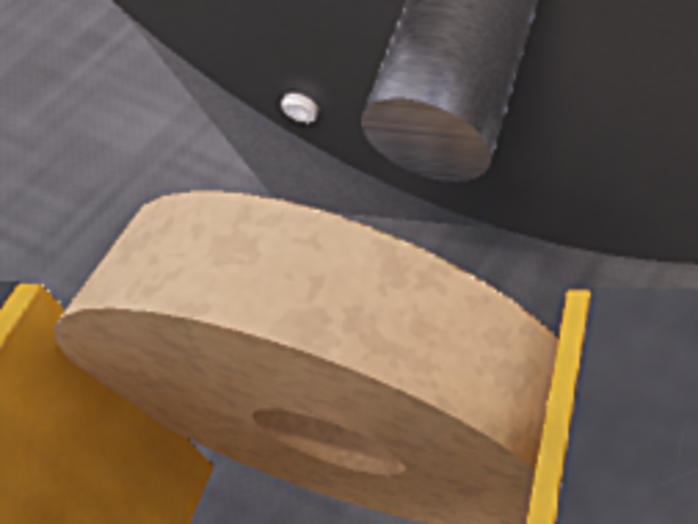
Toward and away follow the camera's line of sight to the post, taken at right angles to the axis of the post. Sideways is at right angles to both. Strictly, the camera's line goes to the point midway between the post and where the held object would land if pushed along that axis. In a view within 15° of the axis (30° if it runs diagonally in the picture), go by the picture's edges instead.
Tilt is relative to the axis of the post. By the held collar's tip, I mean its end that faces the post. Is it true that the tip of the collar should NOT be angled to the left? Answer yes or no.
no
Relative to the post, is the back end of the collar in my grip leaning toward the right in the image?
No
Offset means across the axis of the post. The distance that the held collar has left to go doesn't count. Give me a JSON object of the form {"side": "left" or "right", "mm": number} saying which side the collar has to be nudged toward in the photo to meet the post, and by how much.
{"side": "left", "mm": 1.5}
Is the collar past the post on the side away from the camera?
Yes
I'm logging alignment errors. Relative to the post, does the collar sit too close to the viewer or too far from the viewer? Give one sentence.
It sits too far from the viewer.
